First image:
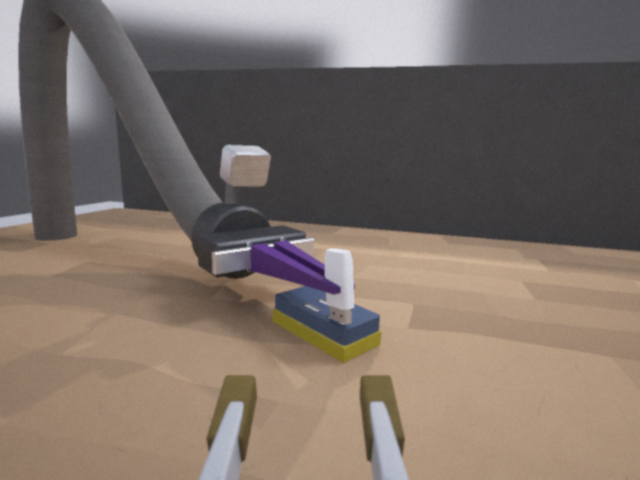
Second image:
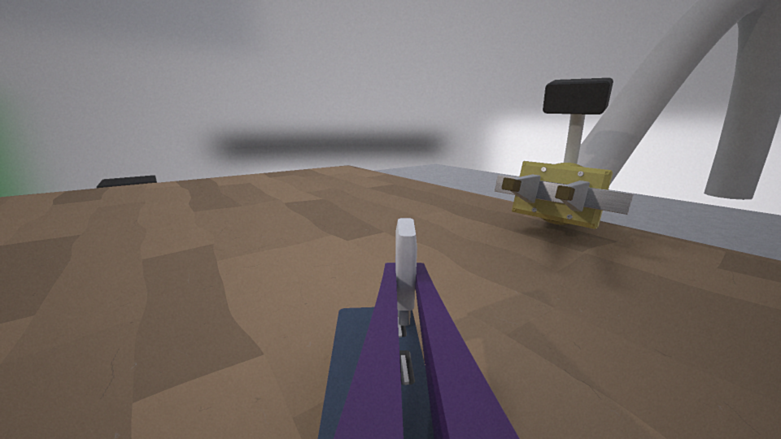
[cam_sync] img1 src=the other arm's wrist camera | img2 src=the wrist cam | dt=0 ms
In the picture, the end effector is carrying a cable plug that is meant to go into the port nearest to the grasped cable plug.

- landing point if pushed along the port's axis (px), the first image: (340, 323)
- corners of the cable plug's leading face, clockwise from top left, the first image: (329, 318), (335, 316), (352, 322), (346, 324)
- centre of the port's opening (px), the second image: (398, 324)
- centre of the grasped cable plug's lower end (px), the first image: (340, 320)
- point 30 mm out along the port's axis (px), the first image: (339, 280)
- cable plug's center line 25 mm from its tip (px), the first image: (339, 286)
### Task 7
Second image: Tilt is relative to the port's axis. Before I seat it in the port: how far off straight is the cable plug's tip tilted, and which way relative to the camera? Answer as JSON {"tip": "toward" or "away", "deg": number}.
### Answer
{"tip": "away", "deg": 7}
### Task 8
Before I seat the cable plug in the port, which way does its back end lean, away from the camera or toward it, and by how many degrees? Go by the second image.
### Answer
Toward the camera, by 7 degrees.
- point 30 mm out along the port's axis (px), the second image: (399, 270)
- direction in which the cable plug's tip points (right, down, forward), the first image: [0.05, 0.99, 0.14]
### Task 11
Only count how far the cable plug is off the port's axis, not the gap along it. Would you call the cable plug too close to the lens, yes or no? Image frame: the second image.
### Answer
No
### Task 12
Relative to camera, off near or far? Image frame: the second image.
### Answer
Far
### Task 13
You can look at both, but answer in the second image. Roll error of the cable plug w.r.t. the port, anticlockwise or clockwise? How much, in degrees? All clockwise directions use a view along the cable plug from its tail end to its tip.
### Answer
4° clockwise
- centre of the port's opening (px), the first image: (337, 319)
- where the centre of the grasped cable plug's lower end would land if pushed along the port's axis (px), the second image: (403, 316)
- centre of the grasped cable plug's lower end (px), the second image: (403, 313)
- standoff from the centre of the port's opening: 2 mm
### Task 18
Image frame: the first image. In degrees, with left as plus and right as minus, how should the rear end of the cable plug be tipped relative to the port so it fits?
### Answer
-5°
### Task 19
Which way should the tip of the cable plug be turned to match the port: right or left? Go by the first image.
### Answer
Left
